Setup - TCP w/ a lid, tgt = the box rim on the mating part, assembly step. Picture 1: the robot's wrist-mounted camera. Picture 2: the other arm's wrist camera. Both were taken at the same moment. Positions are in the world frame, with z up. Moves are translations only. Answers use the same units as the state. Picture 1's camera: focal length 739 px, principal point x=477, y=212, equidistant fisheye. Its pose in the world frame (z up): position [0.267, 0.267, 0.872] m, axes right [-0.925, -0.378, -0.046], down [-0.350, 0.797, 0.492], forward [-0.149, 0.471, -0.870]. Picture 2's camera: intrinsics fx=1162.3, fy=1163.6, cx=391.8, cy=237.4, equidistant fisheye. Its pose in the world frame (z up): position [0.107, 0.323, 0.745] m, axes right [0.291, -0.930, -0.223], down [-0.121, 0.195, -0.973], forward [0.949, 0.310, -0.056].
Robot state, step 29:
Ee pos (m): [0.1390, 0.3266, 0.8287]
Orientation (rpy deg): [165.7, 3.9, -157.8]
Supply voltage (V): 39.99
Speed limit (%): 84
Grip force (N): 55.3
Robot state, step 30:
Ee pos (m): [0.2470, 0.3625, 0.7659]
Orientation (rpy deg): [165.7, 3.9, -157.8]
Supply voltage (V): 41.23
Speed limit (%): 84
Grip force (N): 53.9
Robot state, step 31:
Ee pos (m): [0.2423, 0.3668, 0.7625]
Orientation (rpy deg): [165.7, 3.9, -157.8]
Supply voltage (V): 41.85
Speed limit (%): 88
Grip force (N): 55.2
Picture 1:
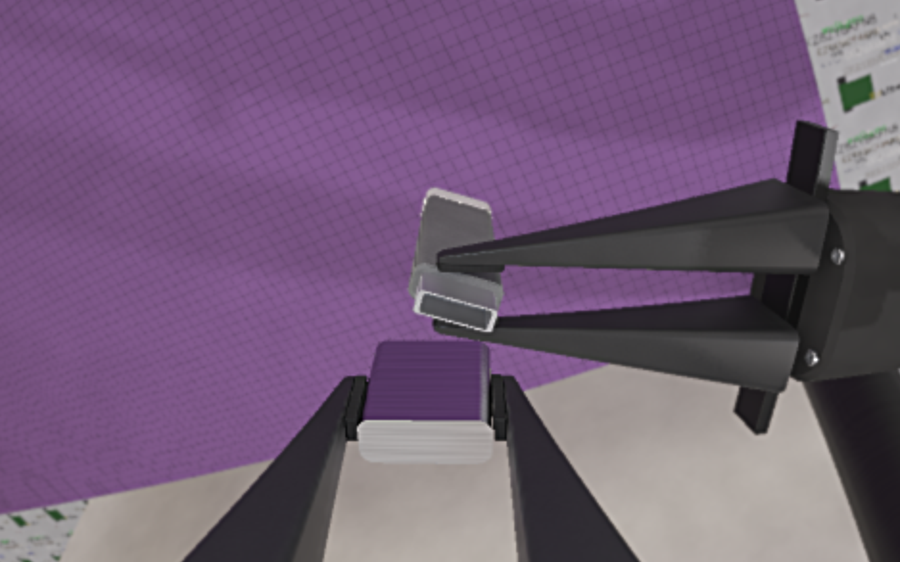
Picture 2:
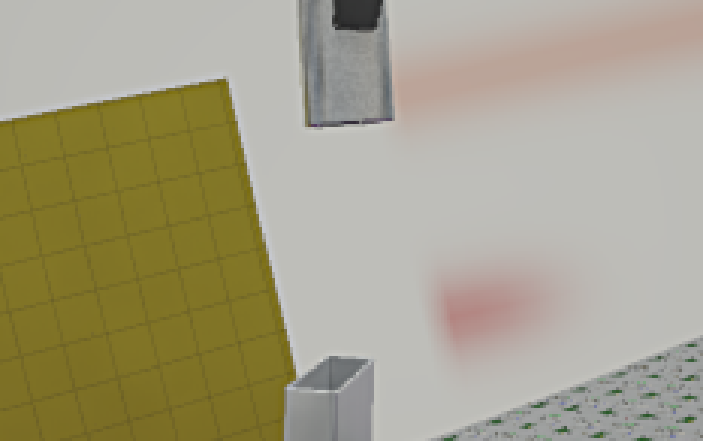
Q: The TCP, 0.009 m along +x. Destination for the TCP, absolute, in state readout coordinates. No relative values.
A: [0.2513, 0.3668, 0.7625]
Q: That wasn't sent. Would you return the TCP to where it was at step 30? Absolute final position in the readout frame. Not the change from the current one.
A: [0.2470, 0.3625, 0.7659]
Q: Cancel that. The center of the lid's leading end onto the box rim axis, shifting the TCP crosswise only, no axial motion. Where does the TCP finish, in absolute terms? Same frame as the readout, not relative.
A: [0.2376, 0.3659, 0.7624]
